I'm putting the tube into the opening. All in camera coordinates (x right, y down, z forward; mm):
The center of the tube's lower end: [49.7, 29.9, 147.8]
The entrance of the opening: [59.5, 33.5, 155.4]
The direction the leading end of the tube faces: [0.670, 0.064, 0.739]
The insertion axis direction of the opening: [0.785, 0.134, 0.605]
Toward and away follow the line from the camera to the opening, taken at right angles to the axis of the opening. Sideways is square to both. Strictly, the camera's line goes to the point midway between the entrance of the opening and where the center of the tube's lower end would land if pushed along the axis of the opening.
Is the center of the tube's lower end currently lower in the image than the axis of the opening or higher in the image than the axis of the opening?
higher
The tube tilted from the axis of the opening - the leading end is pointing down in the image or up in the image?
up
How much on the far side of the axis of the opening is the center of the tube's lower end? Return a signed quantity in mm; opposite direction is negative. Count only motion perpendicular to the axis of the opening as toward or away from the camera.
-0.4
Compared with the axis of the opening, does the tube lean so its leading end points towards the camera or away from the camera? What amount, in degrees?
9° away
